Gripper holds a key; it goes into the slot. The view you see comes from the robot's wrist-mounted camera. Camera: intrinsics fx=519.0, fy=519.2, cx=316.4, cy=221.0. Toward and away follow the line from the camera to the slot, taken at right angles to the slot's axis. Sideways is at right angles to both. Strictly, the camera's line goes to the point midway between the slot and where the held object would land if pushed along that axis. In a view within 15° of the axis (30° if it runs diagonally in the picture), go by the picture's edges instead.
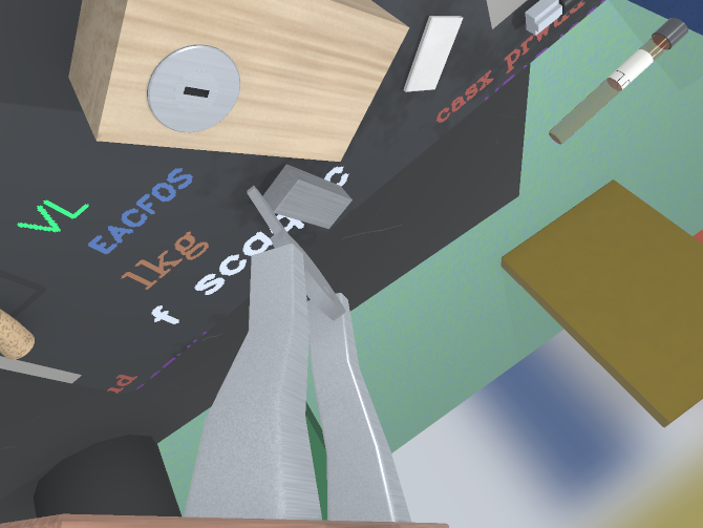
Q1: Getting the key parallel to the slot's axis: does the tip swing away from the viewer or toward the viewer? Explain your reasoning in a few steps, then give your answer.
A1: If it were straight, the key would be seen about 47° from end-on
It's seen about 50° from end-on
Its back end leans 50 - 47 = 3° away from the viewer, so its tip points toward the viewer
So: Away

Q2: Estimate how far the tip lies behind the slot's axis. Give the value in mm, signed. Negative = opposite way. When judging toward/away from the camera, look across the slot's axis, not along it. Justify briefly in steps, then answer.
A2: Tip at [252, 190], slot at [196, 92]
Gap along the axis ≈ 40.1 mm
Pushed straight in, it lands at [196, 108]
Its miss has a component of 13.3 px away from the viewer
Scale that way ≈ 2.89 px/mm
Offset = 13.3 / 2.89 = 4.6 mm
So: 4.6

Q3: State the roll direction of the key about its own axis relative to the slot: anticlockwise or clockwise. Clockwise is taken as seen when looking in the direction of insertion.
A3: Clockwise

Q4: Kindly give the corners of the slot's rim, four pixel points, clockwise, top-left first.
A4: [185, 86], [209, 90], [207, 97], [182, 94]

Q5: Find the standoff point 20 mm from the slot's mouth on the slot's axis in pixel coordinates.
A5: [222, 129]

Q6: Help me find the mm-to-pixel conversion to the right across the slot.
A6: 3.4

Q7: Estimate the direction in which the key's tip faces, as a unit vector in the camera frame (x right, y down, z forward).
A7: [-0.49, -0.67, 0.55]

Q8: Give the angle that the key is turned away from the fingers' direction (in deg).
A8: 25°

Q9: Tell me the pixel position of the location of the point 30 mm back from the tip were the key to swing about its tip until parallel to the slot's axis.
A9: [309, 273]
